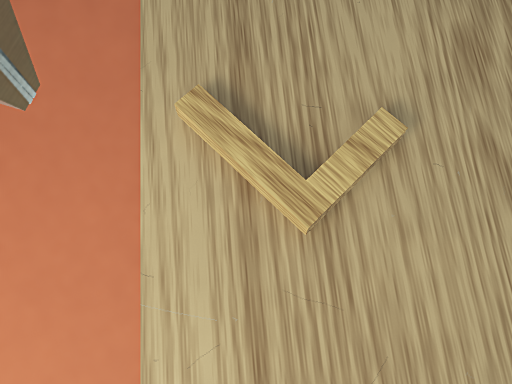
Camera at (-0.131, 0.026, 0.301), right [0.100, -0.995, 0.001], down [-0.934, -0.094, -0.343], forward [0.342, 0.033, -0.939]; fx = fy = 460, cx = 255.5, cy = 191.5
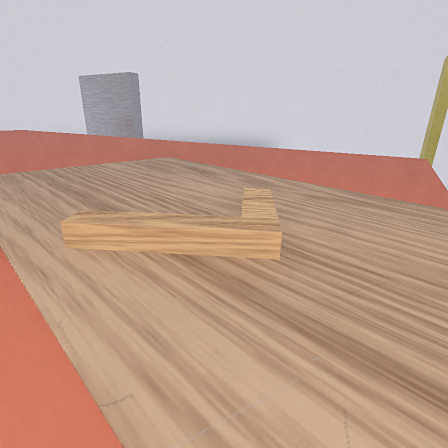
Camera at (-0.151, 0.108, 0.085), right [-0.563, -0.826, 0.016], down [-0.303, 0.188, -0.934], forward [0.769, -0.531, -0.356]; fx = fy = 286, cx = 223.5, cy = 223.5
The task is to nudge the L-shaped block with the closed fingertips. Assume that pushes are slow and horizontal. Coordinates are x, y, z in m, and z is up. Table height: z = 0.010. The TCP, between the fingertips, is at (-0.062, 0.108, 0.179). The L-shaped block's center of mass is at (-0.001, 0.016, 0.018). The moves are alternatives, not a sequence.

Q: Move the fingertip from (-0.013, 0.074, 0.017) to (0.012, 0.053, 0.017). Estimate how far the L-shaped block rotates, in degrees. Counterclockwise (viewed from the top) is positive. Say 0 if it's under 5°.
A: -17

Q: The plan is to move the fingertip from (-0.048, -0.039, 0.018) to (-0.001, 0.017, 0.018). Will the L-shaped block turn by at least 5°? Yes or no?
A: No

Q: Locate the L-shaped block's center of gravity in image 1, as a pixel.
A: (290, 157)
